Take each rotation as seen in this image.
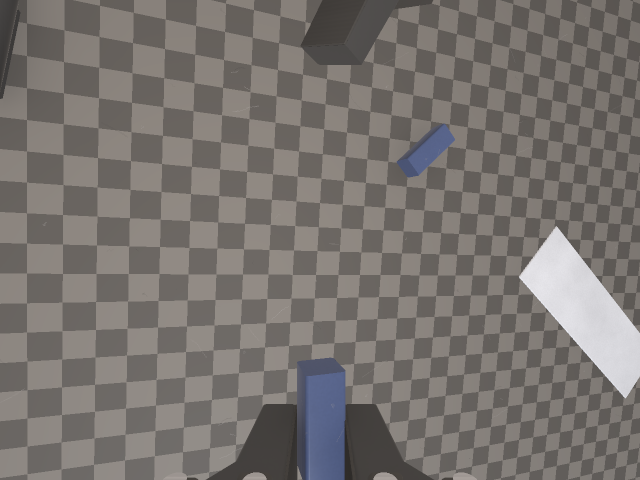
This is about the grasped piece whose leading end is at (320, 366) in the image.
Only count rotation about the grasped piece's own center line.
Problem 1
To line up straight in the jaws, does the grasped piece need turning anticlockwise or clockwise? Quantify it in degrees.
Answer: clockwise, 17 degrees
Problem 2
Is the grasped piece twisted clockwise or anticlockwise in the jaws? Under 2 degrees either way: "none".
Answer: anticlockwise
